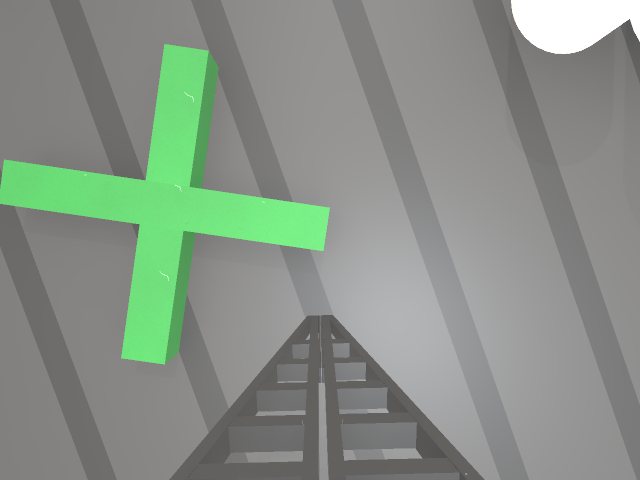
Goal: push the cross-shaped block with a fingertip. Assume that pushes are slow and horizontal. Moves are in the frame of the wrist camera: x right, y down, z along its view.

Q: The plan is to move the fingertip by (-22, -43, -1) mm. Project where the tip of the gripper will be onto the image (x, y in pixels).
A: (263, 212)

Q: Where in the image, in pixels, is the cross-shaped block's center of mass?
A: (171, 207)

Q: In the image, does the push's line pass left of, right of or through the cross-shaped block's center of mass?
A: Right of it

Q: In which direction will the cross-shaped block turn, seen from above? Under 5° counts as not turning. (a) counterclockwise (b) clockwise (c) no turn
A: a
